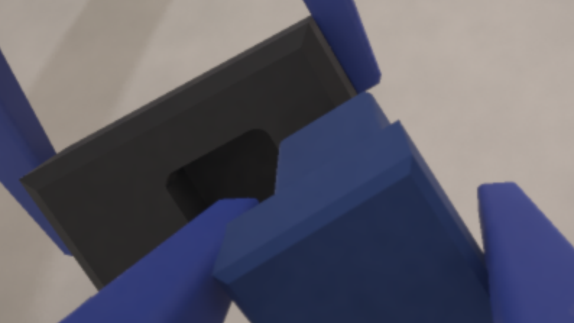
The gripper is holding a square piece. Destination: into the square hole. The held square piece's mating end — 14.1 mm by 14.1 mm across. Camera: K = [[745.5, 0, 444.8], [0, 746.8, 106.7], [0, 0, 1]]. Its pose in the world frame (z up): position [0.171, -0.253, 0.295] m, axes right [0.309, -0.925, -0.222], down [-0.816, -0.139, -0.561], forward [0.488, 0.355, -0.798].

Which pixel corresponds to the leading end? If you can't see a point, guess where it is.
(350, 158)
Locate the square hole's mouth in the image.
(241, 199)
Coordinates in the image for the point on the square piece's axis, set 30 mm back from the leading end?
(368, 267)
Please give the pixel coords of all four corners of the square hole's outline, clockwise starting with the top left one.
(159, 178), (262, 123), (320, 219), (221, 272)
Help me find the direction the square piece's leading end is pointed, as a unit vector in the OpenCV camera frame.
[-0.17, -0.28, 0.94]
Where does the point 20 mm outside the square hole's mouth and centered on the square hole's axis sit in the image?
(214, 257)
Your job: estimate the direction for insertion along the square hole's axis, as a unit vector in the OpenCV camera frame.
[-0.11, -0.20, 0.97]
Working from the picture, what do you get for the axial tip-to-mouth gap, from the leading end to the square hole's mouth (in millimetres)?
3.2 mm
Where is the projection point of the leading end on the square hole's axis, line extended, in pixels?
(237, 207)
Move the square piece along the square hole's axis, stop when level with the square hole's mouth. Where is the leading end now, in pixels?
(350, 151)
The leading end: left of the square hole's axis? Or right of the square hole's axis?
right
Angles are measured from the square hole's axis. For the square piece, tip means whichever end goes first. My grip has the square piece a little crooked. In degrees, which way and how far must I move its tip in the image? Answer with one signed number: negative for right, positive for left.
-5°
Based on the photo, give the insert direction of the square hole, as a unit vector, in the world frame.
[0.61, 0.48, -0.64]
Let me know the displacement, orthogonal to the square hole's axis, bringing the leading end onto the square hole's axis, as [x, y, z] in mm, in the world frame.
[-10.1, 12.8, 0.0]
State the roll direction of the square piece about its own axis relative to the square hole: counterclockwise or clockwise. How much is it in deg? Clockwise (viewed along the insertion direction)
counterclockwise, 3 degrees
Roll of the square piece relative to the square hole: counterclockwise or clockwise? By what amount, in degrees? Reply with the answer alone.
counterclockwise, 3 degrees
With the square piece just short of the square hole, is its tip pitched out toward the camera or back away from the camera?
Out toward the camera
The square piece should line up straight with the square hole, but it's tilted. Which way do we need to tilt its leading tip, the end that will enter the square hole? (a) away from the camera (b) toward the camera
a
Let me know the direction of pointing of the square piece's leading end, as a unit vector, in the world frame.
[0.64, 0.54, -0.55]
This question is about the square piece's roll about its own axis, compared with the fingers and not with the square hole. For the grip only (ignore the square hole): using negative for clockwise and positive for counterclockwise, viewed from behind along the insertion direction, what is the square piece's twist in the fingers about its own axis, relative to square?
26°
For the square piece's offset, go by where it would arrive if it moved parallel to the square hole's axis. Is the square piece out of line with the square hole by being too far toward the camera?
Yes
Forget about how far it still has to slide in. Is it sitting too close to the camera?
Yes
